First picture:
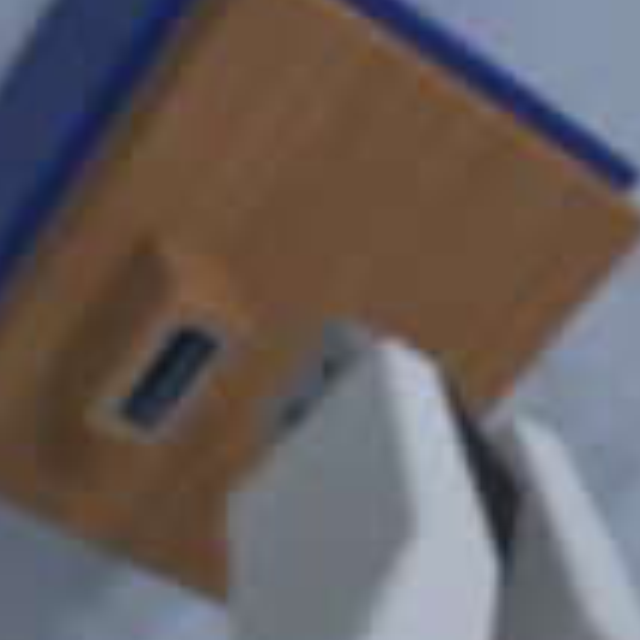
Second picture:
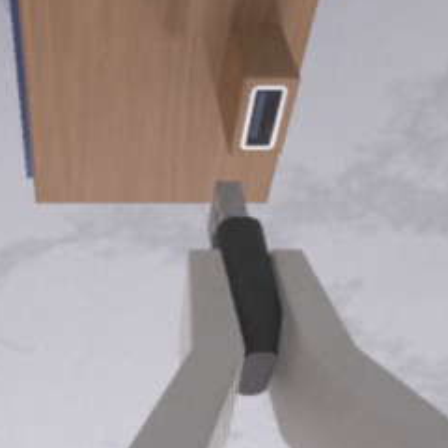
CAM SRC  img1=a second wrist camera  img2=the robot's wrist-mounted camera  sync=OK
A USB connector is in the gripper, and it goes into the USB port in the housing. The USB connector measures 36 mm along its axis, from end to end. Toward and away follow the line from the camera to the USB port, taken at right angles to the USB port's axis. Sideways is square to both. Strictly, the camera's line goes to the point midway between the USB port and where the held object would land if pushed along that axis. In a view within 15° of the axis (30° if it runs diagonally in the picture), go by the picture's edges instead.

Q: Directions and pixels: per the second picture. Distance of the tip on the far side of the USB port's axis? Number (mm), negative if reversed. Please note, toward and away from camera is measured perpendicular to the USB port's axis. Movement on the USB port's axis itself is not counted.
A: +8.3
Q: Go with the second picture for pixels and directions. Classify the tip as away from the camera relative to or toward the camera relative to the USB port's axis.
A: away
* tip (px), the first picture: (315, 372)
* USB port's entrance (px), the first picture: (166, 379)
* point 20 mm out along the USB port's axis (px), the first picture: (200, 485)
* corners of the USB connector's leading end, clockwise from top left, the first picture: (336, 310), (374, 333), (295, 432), (257, 411)
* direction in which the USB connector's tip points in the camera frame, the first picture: [-0.10, -0.47, 0.88]
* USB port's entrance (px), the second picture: (263, 118)
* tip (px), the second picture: (223, 204)
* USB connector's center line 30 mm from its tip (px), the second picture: (249, 339)
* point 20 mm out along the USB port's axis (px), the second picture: (284, 193)
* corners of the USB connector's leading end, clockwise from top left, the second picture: (215, 179), (240, 179), (230, 228), (206, 228)
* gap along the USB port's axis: 10.6 mm
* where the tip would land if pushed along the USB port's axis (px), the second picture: (215, 167)
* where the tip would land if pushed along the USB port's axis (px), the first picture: (289, 323)
